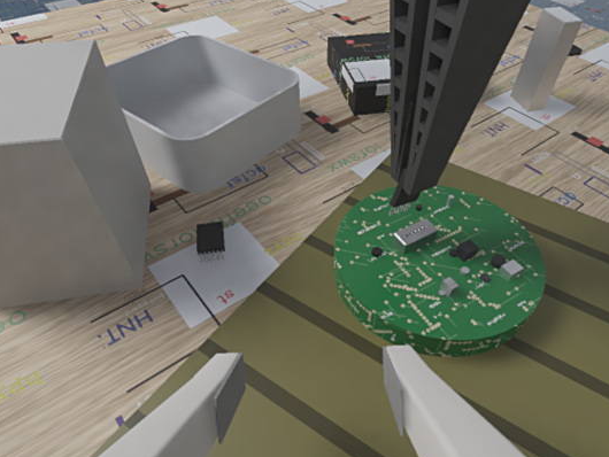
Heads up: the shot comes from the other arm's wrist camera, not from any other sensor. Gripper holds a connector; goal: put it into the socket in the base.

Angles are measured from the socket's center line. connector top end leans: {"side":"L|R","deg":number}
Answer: {"side":"R","deg":10}
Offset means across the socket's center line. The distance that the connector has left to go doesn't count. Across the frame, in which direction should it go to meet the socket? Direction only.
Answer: right
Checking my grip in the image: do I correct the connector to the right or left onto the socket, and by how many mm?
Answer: Right, 12 mm
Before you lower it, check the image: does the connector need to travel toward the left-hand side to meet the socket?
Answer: No
